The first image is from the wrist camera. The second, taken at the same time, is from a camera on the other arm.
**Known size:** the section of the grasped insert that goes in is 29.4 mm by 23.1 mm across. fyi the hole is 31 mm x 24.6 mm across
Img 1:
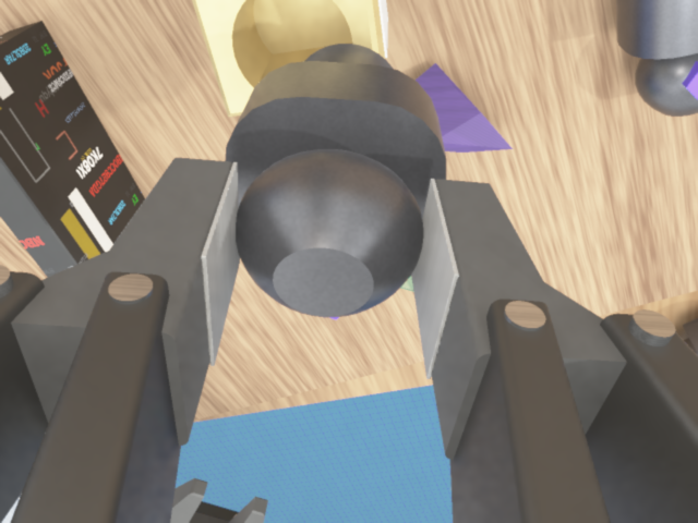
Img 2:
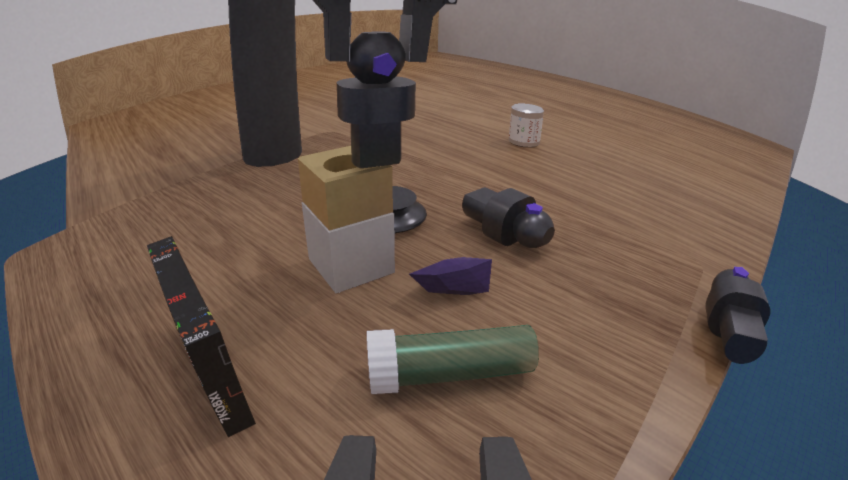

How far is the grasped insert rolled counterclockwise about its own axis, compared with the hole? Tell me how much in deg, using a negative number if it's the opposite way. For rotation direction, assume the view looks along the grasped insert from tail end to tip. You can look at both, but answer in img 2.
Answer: -12
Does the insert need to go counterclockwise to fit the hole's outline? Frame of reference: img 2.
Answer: Yes
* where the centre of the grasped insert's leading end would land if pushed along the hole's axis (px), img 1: (347, 94)
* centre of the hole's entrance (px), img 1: (292, 47)
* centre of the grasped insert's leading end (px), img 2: (376, 161)
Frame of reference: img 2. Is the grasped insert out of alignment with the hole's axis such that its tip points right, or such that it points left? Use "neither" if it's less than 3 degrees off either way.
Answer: neither
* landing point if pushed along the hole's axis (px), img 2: (376, 166)
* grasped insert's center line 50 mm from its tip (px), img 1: (334, 198)
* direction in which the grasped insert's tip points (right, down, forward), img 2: [-0.03, 0.86, 0.51]
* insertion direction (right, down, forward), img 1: [0.06, -0.62, 0.78]
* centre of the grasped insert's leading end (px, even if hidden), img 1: (346, 99)
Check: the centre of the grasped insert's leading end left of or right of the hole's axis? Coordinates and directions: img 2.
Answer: right
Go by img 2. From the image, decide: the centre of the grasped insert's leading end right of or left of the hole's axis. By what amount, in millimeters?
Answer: right, 16.8 mm
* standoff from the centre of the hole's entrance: 3.1 mm
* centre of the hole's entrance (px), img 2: (348, 163)
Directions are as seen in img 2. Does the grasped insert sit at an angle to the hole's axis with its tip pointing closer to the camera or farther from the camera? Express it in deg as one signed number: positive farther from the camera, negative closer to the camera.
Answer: -1
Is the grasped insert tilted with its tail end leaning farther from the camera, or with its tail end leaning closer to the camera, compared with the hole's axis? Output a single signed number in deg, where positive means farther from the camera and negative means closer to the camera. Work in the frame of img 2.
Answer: 1
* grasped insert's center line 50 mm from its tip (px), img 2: (375, 78)
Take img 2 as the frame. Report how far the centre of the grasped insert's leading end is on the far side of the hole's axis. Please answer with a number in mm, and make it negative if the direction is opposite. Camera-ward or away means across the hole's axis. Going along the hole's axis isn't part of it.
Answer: -7.5
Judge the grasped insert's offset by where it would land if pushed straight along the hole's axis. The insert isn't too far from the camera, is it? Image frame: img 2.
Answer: No, it isn't.
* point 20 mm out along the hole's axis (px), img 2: (346, 132)
